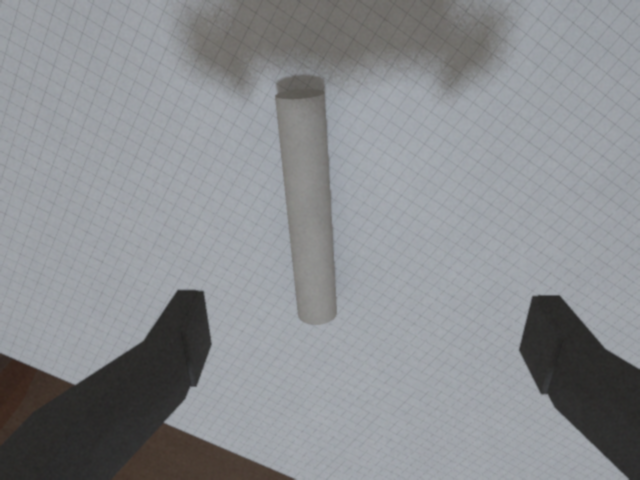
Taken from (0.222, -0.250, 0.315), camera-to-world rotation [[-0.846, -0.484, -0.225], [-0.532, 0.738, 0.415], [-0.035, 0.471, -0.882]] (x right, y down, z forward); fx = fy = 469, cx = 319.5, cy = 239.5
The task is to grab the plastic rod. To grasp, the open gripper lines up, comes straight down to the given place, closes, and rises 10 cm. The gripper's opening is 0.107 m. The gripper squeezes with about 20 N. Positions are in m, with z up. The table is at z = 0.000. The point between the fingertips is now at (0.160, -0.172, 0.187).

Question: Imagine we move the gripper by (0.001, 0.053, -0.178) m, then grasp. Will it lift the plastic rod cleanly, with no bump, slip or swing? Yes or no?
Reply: Yes
